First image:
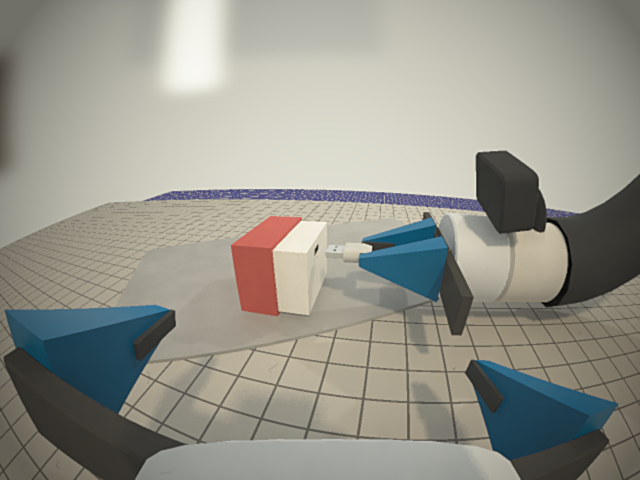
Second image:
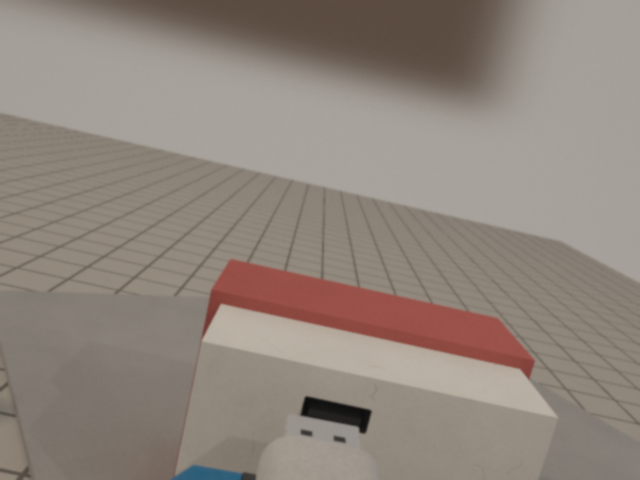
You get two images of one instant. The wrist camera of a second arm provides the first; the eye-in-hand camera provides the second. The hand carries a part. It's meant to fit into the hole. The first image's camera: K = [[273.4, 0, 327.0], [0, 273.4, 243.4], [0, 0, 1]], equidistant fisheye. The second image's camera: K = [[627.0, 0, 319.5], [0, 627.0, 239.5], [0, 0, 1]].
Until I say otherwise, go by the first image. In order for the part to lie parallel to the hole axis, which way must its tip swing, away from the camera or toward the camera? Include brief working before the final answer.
If it were straight, the part would be seen about 80° from end-on
It's seen about 78° from end-on
Its tail end leans 80 - 78 = 2° toward the camera, so its tip points away from the camera
=> Toward
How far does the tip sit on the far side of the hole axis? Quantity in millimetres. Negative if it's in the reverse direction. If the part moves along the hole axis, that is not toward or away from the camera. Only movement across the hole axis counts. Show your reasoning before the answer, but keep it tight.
The first image: tip at [327, 251], hole at [316, 249]
The second image: tip at [320, 432], hole at [335, 415]
Let g be the gap along the axis, d the offset away from the first image's camera, and s the offset downward in the first image
s ≈ 0.6 mm
In the first image it looks 7.7 mm out along the axis: 0.98 g + 0.21 d = 7.7
In the second image it looks -2.6 mm across the axis (right is positive): 0.78 d - 0.63 s = -2.6
Solving: g = 8.5 mm, d = -2.8 mm
=> -2.8
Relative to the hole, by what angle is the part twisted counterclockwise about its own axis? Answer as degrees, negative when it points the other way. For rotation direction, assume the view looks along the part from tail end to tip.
+2
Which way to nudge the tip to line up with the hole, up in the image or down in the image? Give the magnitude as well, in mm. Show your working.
Tip at [327, 251], hole at [316, 249]
Gap along the axis ≈ 8.5 mm
Pushed straight in, it lands at [315, 250]
Its miss has a component of 0.8 px down in the image
Scale that way ≈ 1.43 px/mm
Offset = 0.8 / 1.43 = 0.6 mm
=> Up, 0.6 mm
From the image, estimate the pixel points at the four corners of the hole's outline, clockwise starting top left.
[318, 243], [318, 249], [314, 256], [314, 249]
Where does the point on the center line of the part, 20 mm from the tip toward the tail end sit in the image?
[356, 252]
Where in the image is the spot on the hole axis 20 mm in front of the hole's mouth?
[344, 251]
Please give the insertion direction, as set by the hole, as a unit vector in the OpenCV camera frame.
[-0.98, -0.06, 0.17]
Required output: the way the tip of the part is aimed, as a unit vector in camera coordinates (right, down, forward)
[-0.98, -0.05, 0.20]
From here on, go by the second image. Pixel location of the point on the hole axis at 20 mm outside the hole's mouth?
[338, 478]
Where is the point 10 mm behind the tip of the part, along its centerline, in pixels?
[319, 463]
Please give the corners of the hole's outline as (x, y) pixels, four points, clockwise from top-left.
[304, 395], [372, 409], [366, 434], [298, 420]
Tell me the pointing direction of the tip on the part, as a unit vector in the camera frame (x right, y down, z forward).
[0.02, -0.17, 0.99]
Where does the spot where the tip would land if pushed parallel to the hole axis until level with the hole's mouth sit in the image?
[320, 408]
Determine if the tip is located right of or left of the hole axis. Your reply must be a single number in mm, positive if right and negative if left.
-2.6
